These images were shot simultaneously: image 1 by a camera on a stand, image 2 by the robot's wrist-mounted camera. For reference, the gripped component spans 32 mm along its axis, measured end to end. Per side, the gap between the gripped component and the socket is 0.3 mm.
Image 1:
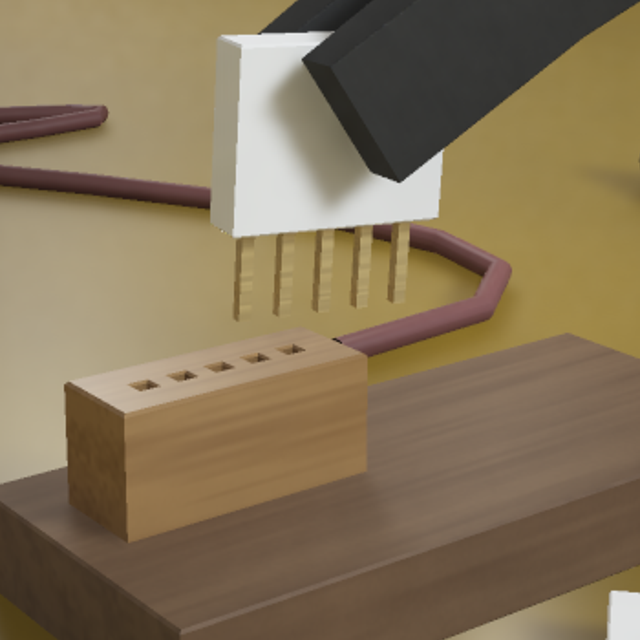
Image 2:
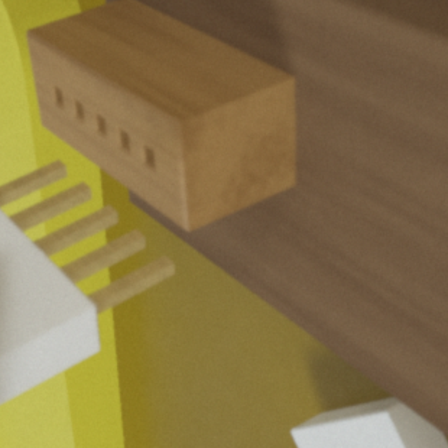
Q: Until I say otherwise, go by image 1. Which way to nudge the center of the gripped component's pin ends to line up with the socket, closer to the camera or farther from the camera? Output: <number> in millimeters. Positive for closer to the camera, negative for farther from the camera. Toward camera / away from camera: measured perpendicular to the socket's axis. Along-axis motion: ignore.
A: 3.3
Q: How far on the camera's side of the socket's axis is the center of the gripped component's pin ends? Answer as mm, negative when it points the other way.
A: -3.3
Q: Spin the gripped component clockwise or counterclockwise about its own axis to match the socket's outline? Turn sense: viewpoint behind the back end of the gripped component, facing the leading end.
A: Counterclockwise
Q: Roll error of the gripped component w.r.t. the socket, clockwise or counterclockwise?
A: Clockwise
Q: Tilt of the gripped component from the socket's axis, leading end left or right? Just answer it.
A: Left
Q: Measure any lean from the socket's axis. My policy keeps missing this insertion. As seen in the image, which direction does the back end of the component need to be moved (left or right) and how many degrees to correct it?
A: Left, 3 degrees
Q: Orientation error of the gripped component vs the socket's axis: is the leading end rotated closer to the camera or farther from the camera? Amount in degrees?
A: Farther, 1 degree
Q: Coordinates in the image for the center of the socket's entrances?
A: (219, 366)
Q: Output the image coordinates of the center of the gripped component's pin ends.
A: (320, 310)
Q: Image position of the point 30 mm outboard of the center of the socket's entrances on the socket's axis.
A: (215, 111)
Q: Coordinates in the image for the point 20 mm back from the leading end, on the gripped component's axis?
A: (330, 142)
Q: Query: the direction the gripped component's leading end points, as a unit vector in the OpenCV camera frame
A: [-0.05, 0.95, 0.29]
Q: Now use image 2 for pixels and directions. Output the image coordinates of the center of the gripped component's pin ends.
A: (113, 213)
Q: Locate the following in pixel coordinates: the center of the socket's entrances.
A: (99, 125)
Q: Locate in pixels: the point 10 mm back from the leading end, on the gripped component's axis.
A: (34, 252)
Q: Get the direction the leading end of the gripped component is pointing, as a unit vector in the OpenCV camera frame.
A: [0.82, -0.44, 0.37]
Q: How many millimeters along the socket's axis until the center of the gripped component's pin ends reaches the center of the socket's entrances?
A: 5.7 mm
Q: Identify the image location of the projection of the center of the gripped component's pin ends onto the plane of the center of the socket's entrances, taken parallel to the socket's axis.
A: (157, 195)
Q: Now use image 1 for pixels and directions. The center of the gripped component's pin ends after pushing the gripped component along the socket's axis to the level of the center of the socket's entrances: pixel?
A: (320, 356)
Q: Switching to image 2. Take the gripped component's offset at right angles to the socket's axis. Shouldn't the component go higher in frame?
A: Yes
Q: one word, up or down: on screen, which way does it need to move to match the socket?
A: up
